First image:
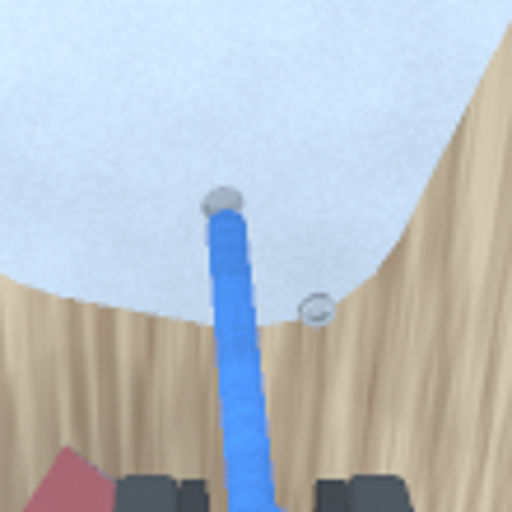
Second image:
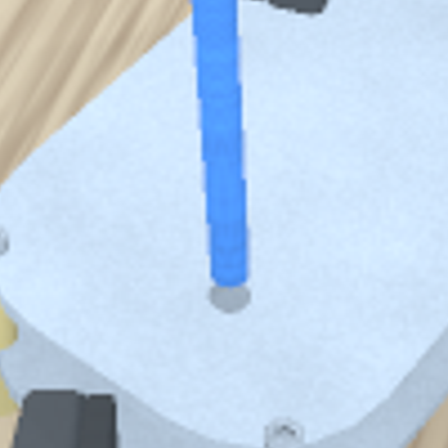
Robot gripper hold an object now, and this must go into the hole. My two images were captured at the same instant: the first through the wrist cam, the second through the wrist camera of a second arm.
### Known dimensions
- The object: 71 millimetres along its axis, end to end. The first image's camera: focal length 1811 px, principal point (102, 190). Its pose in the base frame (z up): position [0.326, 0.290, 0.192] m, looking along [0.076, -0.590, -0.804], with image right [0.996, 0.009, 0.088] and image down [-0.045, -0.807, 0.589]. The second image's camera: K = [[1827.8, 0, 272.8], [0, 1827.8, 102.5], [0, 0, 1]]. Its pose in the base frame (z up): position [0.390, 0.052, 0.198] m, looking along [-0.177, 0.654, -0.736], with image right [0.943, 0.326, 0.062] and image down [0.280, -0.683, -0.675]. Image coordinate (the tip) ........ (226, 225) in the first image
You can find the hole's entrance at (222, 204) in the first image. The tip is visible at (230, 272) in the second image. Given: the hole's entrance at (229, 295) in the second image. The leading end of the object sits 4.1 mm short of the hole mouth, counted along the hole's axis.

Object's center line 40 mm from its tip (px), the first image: (250, 489)
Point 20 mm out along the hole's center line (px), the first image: (250, 320)
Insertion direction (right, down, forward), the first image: [-0.09, -0.59, 0.80]
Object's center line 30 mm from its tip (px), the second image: (218, 81)
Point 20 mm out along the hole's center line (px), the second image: (238, 181)
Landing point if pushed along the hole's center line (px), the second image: (228, 294)
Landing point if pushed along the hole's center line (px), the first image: (221, 203)

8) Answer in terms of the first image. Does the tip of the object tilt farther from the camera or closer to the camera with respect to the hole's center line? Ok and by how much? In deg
Farther, 1 deg

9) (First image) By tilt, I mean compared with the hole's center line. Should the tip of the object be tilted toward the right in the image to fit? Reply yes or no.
no

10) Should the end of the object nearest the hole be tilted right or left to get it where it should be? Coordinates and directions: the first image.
left

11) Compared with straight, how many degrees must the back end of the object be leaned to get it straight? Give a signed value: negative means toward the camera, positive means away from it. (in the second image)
-2°

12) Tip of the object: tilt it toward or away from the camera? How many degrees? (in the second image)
Away, 2°
